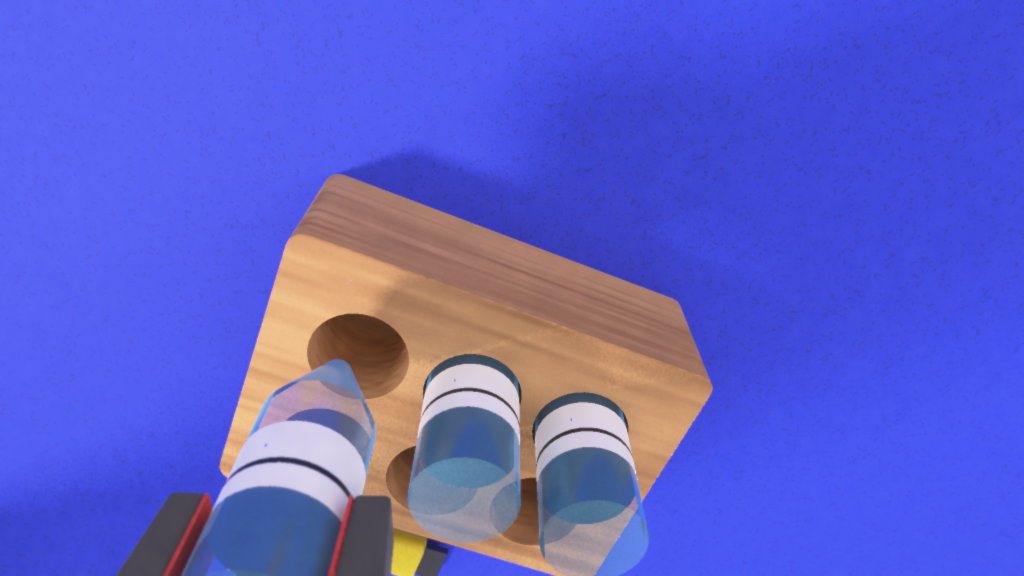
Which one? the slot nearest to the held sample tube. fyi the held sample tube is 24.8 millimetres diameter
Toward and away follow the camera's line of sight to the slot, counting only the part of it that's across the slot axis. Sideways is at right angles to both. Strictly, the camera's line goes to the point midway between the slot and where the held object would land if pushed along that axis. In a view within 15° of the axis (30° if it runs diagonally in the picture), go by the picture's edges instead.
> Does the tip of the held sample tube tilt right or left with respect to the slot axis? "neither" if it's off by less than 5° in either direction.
neither
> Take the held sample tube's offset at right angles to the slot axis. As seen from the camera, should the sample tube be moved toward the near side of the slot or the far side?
far
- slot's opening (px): x=358, y=357
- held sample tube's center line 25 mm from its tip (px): x=314, y=436
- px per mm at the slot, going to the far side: 3.2
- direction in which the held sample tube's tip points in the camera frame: [0.00, -0.46, 0.89]
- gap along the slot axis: 13.7 mm
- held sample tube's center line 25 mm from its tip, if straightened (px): x=314, y=436
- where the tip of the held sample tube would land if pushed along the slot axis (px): x=349, y=340
